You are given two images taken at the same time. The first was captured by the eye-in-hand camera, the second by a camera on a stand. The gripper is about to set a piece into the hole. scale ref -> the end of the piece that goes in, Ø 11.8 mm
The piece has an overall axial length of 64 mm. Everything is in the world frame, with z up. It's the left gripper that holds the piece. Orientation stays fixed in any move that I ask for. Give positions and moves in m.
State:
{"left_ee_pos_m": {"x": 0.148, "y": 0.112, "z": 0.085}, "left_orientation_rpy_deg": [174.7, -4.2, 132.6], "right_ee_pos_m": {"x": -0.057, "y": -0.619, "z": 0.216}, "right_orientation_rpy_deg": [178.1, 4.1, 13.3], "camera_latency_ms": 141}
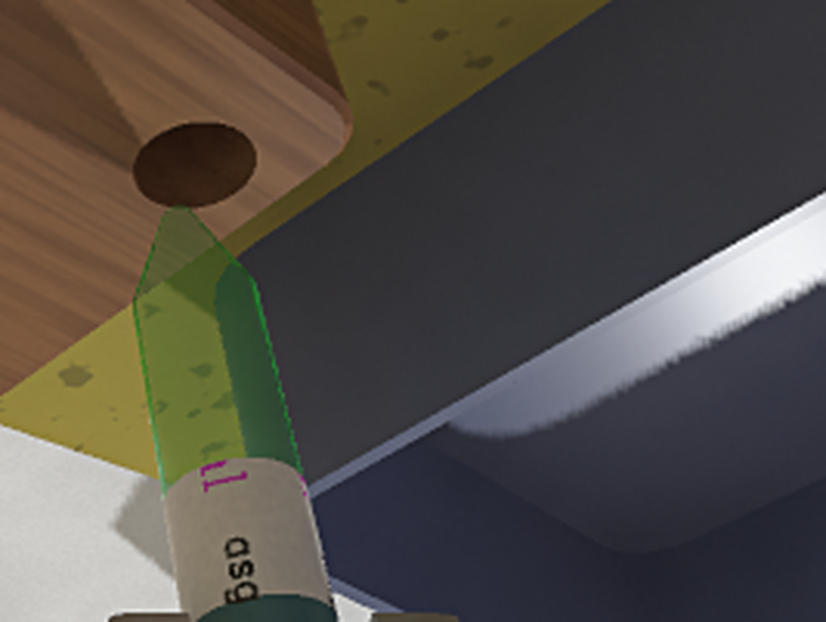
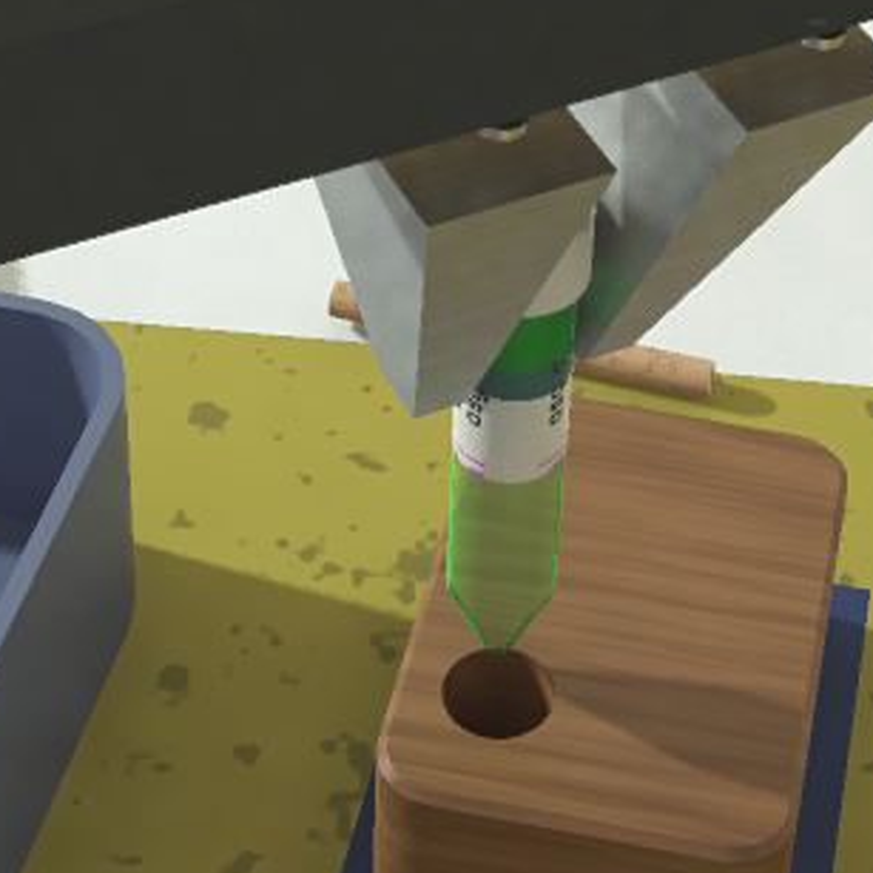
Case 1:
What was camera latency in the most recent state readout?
141 ms

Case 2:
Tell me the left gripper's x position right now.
0.148

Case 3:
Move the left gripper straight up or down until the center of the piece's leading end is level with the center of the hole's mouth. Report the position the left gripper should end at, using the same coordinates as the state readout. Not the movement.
{"x": 0.148, "y": 0.112, "z": 0.082}

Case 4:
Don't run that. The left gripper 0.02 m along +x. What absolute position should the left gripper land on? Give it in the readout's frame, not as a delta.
{"x": 0.168, "y": 0.112, "z": 0.085}
